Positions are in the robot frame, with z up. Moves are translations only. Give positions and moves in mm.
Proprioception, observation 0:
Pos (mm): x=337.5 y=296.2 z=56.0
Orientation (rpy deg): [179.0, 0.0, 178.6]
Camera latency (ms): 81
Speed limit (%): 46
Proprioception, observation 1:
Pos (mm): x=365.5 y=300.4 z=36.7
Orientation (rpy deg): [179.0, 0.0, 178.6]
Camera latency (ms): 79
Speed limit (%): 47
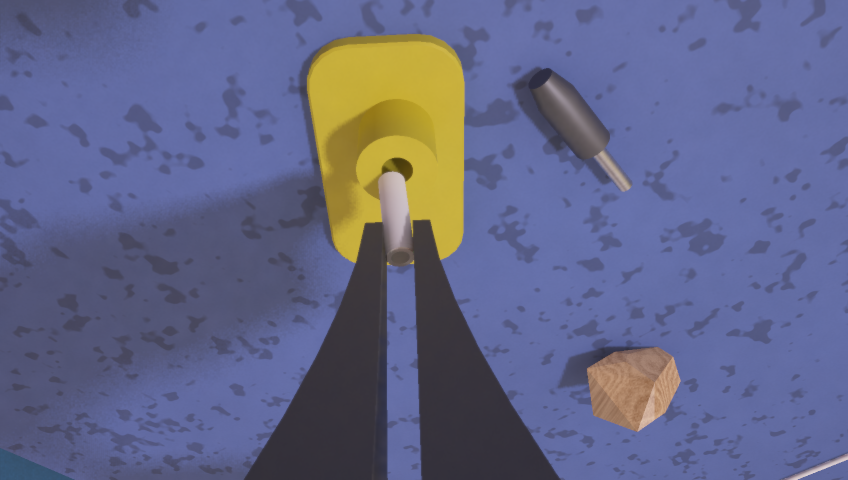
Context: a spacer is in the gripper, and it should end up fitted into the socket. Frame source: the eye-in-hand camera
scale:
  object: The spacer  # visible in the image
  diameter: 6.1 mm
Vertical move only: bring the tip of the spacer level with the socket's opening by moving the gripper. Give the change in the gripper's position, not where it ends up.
x=0.0 y=0.0 z=-0.6

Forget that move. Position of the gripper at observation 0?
x=337.5 y=296.2 z=56.0

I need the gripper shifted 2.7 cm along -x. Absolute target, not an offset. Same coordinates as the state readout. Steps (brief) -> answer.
Now at x=365.5 y=300.4 z=36.7
Move by x=-27.0 y=0.0 z=0.0
x: 365.5 - 27.0 = 338.5
y: 300.4 + 0.0 = 300.4
z: 36.7 + 0.0 = 36.7
So: x=338.5 y=300.4 z=36.7

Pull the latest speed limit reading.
47%
